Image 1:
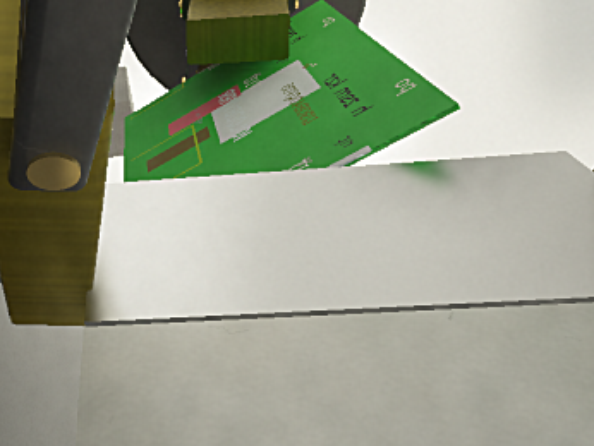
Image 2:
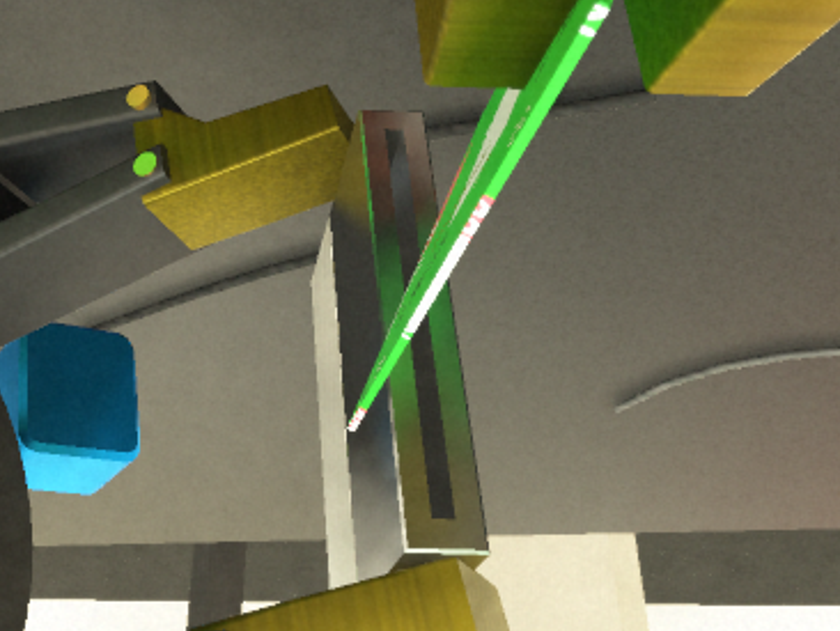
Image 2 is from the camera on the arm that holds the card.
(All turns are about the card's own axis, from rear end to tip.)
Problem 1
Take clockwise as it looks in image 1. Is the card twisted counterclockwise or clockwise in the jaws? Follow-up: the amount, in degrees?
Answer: Counterclockwise, 27 degrees
